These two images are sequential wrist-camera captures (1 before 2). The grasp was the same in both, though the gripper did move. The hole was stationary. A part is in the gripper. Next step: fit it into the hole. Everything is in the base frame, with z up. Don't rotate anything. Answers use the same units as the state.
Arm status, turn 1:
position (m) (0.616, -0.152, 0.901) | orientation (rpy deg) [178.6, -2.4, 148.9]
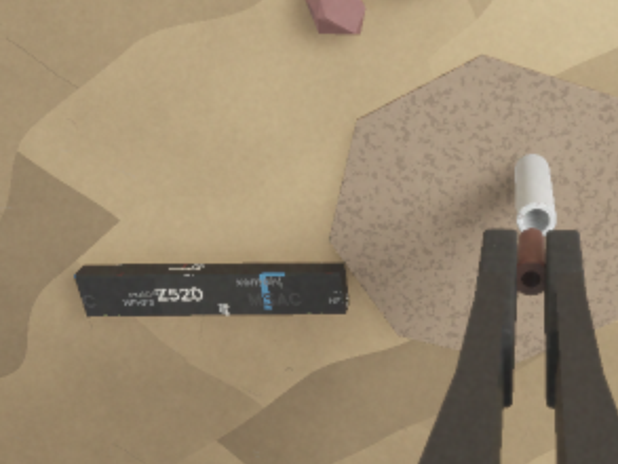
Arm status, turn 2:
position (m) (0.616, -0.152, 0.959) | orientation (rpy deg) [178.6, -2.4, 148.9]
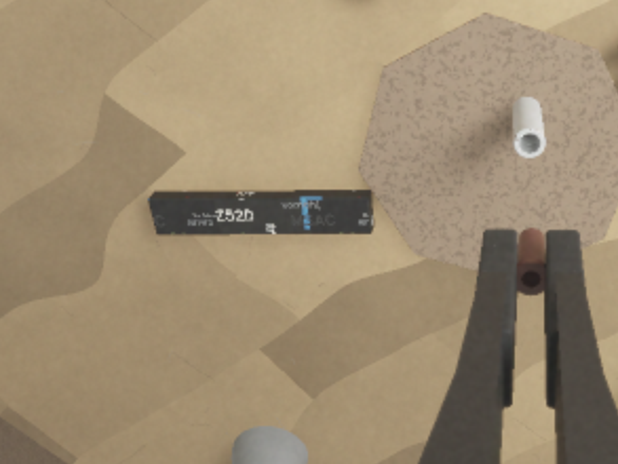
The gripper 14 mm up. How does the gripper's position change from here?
(0.000, 0.000, 0.014)
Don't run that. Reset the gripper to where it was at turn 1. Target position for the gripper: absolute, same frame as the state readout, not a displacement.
(0.616, -0.152, 0.901)
